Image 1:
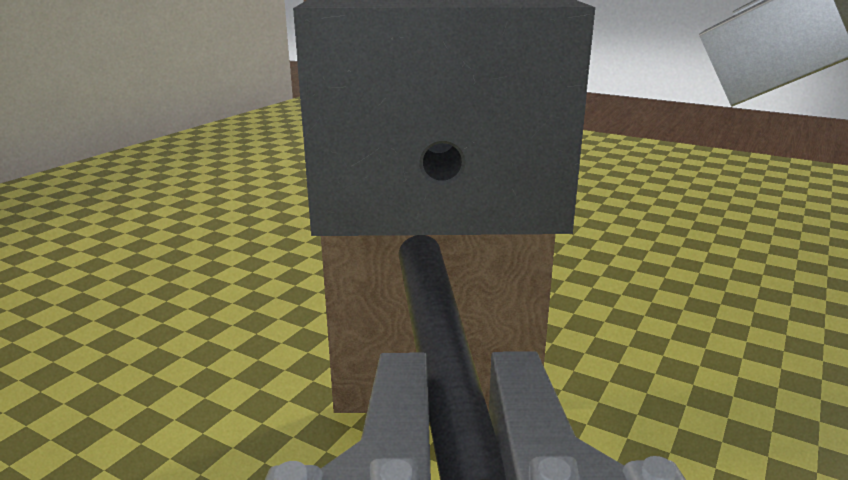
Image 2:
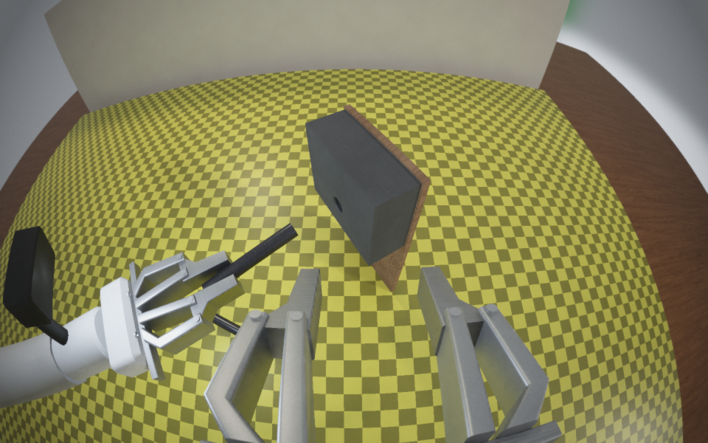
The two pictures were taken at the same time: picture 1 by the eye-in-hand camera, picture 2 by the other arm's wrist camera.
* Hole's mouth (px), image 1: (442, 163)
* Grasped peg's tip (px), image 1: (419, 253)
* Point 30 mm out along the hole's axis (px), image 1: (447, 198)
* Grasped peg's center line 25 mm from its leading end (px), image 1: (432, 306)
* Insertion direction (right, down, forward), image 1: [-0.02, -0.41, 0.91]
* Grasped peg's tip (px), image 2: (293, 229)
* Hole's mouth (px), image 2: (337, 205)
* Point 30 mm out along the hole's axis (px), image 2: (299, 223)
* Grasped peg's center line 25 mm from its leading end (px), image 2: (266, 248)
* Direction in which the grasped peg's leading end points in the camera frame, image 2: [0.78, -0.55, 0.28]
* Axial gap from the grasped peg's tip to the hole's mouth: 34 mm
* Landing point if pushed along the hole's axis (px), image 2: (333, 209)
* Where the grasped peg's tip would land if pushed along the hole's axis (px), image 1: (418, 207)

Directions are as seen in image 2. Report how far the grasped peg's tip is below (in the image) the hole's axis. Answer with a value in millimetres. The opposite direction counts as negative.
+2

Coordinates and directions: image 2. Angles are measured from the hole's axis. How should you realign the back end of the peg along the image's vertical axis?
Tilt it up

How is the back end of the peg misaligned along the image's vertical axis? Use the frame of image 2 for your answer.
Tilted down

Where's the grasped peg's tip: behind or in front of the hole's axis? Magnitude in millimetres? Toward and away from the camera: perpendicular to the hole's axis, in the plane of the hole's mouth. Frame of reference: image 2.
16 mm behind

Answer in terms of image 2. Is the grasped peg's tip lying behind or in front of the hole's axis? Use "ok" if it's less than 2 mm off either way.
Behind
